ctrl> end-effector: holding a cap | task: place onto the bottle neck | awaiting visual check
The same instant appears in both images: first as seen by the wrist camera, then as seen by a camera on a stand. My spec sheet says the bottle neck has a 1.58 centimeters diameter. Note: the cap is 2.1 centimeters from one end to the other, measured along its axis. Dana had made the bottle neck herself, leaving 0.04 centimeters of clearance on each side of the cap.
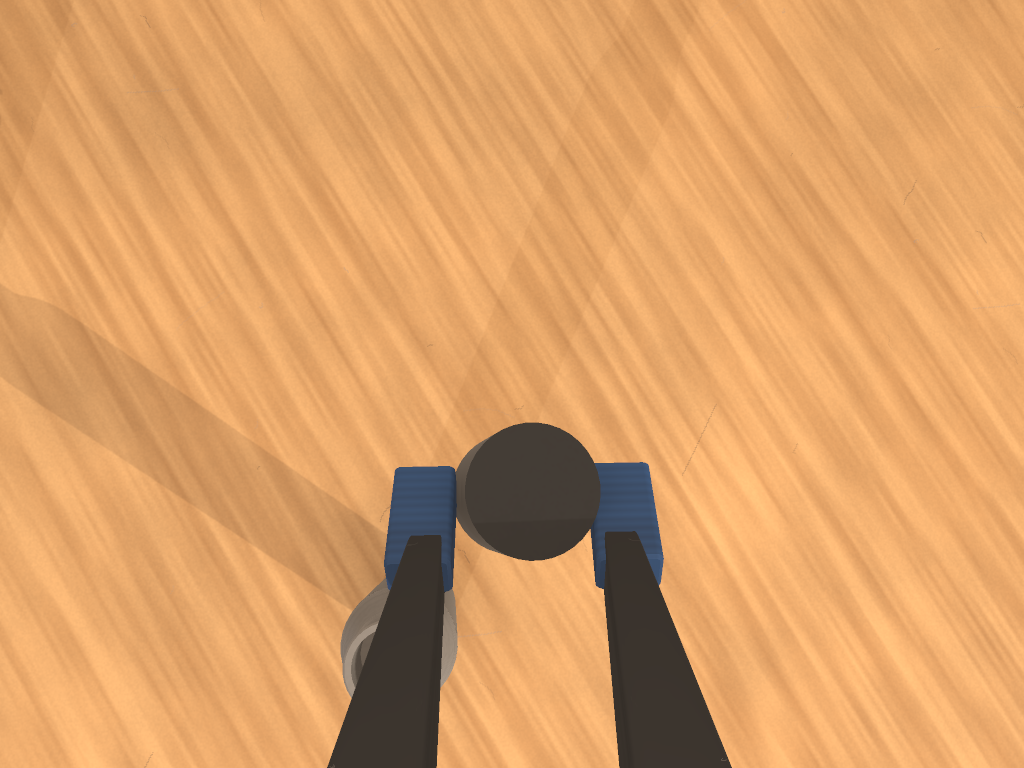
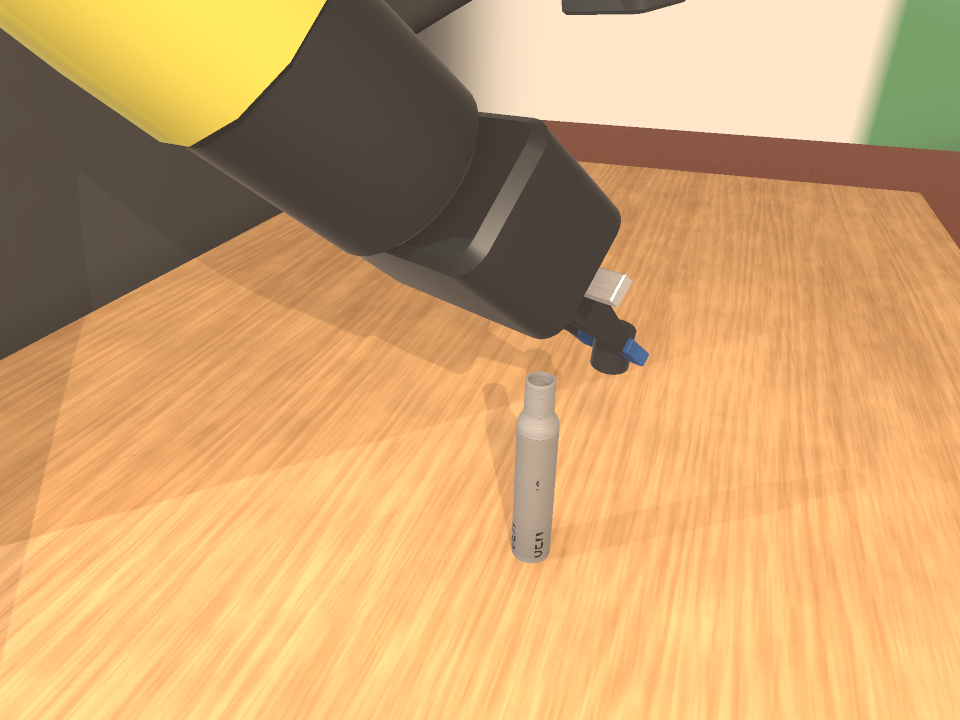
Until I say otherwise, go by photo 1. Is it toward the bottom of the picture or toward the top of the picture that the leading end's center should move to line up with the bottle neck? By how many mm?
28.5 mm down
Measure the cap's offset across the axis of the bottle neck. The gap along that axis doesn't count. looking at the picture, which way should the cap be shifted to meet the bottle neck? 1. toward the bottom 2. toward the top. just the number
1
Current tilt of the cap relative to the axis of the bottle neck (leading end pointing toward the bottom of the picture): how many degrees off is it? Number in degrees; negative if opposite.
0
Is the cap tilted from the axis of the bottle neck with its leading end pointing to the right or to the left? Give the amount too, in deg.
5° left
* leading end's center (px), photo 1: (511,493)
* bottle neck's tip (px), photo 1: (390,668)
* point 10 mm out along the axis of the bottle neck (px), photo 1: (386,678)
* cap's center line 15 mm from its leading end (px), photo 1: (526,491)
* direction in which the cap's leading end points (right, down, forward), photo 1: [-0.15, 0.12, 0.98]
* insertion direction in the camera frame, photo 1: [-0.06, 0.13, 0.99]
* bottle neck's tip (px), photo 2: (540,379)
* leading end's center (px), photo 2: (609,364)
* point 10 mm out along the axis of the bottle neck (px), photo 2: (541,361)
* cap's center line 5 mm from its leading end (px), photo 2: (610,355)
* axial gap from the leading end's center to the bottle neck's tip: 7.1 mm
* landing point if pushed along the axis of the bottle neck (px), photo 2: (607,376)
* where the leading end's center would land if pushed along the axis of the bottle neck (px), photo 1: (508,494)
